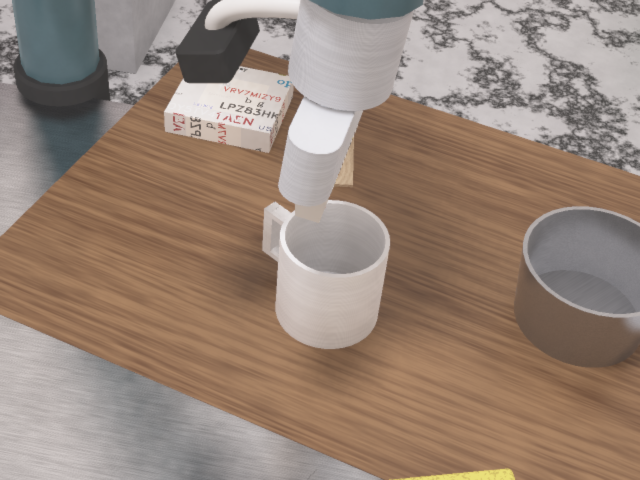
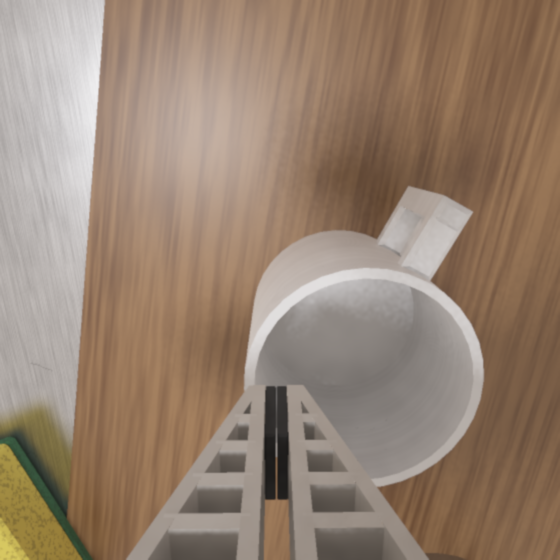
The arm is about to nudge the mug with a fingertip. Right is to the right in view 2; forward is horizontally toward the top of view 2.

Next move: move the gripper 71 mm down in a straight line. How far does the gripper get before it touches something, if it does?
About 47 mm
